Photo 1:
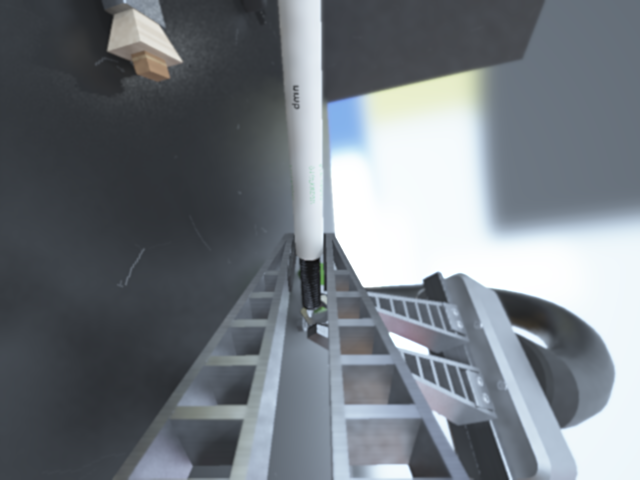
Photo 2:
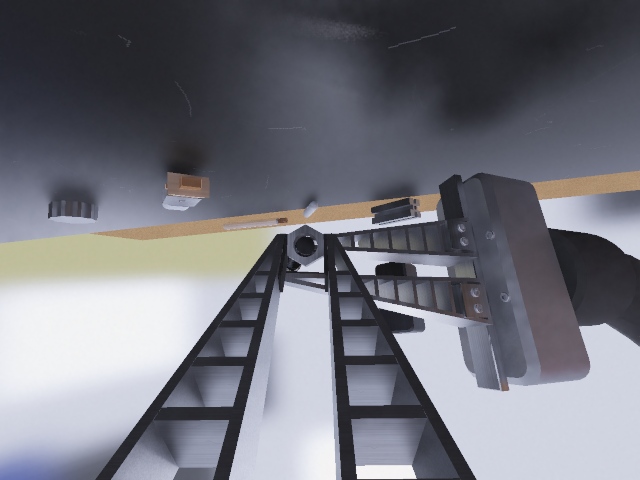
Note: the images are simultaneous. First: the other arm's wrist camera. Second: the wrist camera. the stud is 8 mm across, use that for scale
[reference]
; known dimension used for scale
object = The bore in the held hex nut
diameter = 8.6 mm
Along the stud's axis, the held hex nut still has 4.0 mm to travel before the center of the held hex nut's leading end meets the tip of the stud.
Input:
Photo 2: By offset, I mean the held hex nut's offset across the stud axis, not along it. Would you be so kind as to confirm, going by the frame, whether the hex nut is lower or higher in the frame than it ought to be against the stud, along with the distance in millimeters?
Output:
Lower, 2.3 mm
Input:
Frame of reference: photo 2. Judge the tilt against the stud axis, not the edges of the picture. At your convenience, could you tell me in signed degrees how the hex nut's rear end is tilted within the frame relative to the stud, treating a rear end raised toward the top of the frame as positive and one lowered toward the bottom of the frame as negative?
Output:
-11°
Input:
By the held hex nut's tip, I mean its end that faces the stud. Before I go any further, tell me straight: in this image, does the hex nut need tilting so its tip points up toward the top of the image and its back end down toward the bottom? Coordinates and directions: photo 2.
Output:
No
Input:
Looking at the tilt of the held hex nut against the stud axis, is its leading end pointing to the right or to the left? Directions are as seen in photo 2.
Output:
Right
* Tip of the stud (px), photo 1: (311, 303)
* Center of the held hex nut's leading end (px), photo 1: (317, 309)
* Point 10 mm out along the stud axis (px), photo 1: (312, 321)
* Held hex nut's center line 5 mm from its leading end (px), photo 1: (319, 314)
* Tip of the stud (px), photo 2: (305, 245)
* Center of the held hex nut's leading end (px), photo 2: (306, 247)
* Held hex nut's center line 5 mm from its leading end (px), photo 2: (305, 245)
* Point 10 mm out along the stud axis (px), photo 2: (312, 236)
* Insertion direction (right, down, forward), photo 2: [-0.30, 0.33, 0.89]
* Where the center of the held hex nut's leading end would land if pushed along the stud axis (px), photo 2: (303, 250)
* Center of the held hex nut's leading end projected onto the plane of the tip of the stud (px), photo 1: (317, 302)
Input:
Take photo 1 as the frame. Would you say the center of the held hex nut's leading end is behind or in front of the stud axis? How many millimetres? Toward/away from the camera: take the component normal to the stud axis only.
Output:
Behind, 0.8 mm
